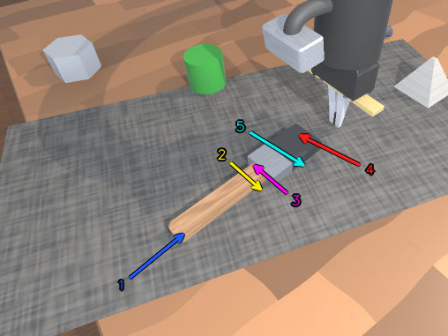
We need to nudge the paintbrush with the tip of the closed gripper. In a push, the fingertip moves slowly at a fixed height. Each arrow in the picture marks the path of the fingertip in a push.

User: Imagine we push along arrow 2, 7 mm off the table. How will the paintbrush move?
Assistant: It slides, and turns counterclockwise by about 25° (seen from above).
